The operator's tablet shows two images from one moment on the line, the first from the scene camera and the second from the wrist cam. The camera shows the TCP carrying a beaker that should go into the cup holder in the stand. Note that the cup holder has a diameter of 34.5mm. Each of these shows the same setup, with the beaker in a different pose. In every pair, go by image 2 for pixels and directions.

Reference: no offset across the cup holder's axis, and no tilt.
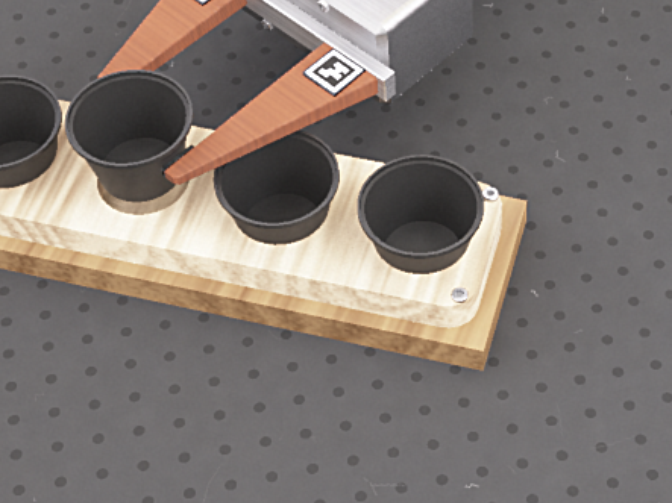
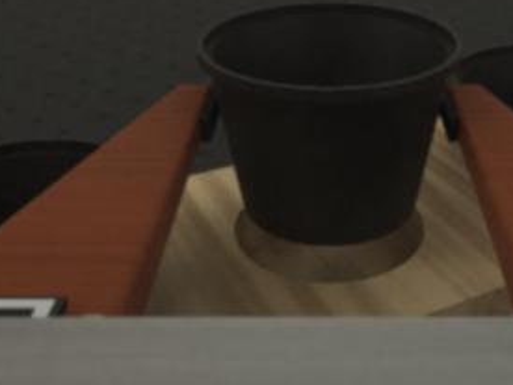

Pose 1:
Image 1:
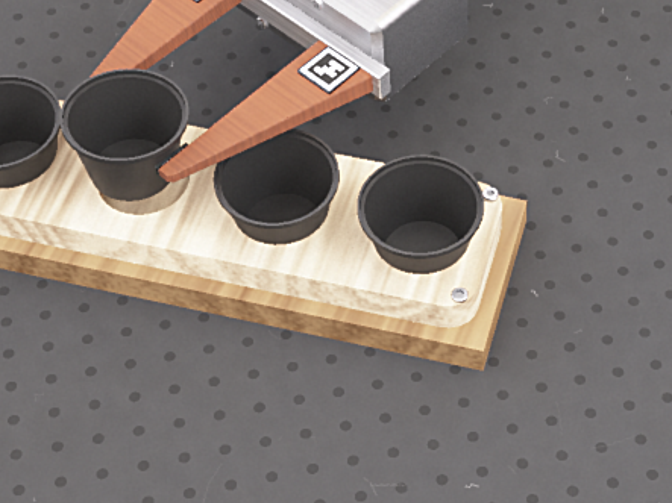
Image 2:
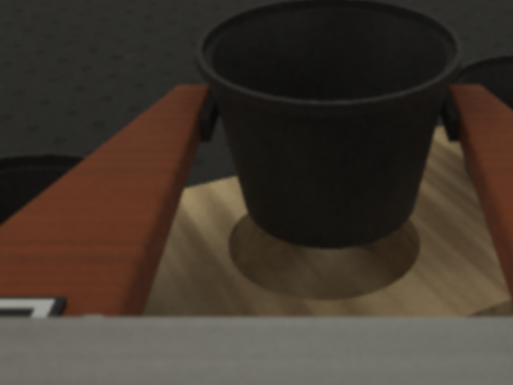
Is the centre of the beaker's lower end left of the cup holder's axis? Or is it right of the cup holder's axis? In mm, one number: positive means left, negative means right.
-1

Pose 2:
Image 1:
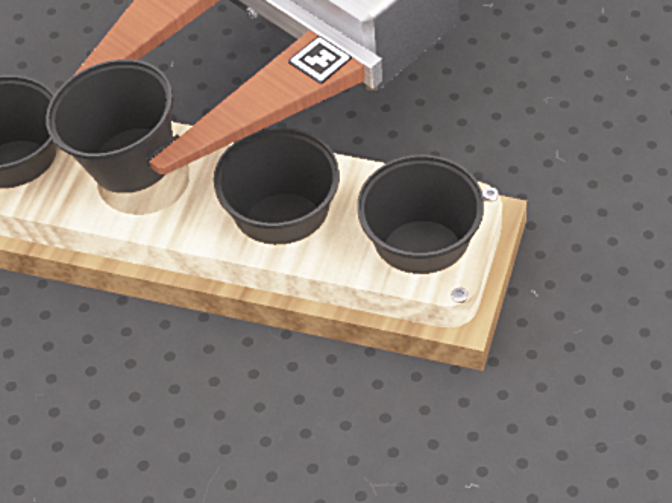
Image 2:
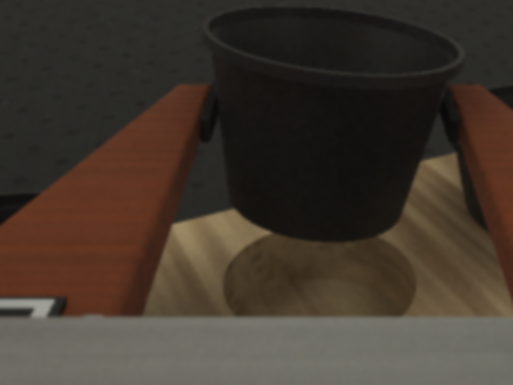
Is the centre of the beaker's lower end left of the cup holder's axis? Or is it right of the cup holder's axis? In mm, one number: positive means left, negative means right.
1

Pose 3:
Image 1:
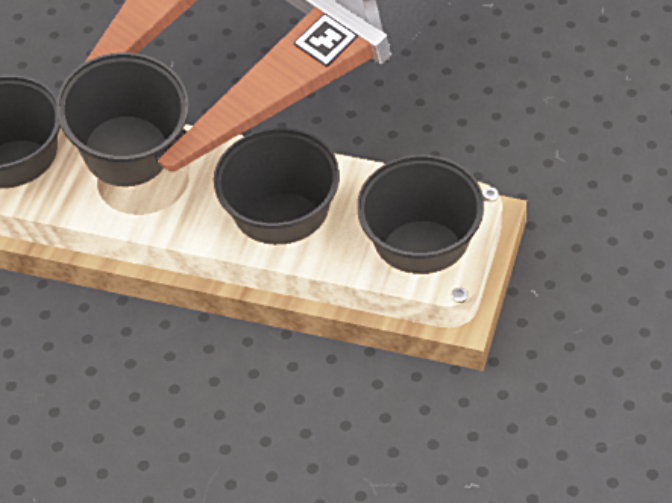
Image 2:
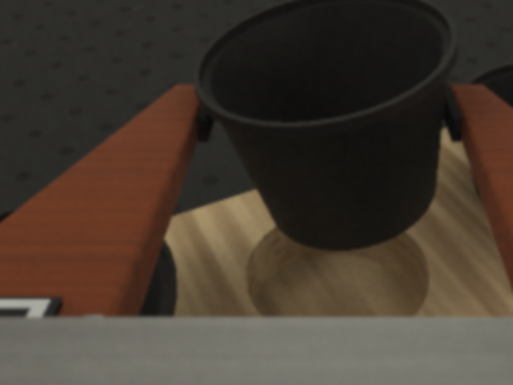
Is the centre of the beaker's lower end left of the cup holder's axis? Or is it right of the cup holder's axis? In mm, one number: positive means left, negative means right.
-3
